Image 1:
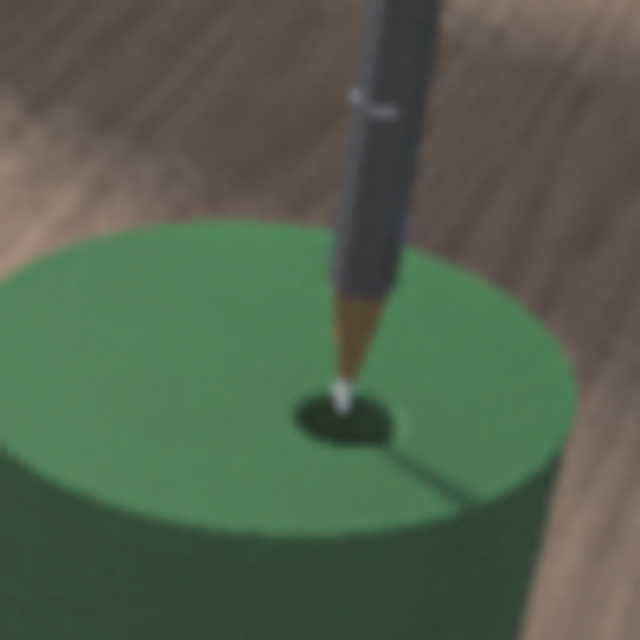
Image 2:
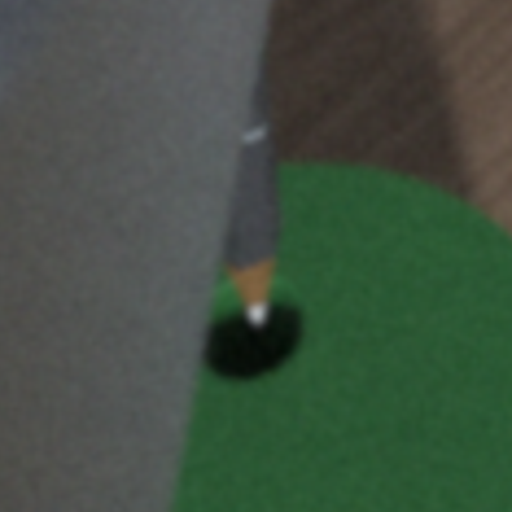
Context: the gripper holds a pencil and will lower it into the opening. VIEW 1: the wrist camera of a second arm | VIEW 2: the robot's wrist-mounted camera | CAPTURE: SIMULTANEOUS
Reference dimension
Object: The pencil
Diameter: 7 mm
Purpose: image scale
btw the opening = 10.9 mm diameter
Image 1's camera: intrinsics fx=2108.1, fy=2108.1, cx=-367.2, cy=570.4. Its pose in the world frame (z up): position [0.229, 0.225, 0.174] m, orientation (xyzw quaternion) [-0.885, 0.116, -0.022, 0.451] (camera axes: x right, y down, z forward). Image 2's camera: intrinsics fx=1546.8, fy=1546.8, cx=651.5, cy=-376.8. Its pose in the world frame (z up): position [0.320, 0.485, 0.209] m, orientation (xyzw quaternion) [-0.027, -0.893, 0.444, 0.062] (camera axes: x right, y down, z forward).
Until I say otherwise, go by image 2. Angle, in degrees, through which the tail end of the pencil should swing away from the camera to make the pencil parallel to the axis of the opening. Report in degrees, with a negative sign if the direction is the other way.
0
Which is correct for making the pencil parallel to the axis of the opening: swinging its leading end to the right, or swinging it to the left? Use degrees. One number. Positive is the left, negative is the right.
0
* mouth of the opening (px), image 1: (348, 418)
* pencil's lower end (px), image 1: (342, 407)
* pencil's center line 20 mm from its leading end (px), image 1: (368, 239)
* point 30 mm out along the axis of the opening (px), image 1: (389, 160)
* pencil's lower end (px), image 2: (257, 318)
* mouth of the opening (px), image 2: (249, 326)
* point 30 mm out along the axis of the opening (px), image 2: (228, 158)
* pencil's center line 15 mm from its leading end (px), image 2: (248, 238)
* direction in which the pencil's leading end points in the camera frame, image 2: [-0.09, 0.80, 0.60]
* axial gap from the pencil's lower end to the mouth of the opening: 2 mm
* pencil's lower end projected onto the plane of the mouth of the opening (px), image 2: (258, 325)
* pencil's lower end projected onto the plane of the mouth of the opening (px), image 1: (340, 419)
